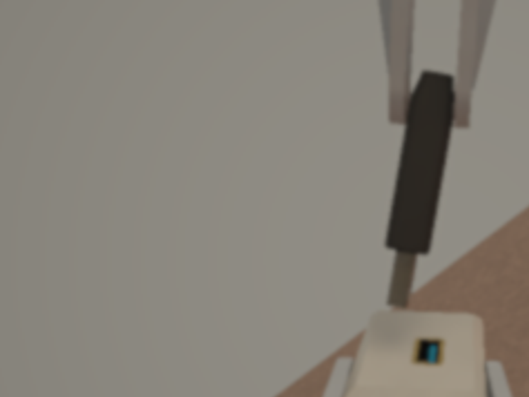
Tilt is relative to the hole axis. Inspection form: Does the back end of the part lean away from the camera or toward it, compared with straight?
The back end leans 14° away from the camera.

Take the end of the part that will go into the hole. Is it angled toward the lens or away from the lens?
Toward the lens

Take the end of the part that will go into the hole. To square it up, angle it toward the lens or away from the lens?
Away from the lens

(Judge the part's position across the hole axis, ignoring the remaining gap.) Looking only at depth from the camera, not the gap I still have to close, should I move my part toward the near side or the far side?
Toward the near side.

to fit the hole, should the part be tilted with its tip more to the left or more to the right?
right

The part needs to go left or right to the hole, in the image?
Right
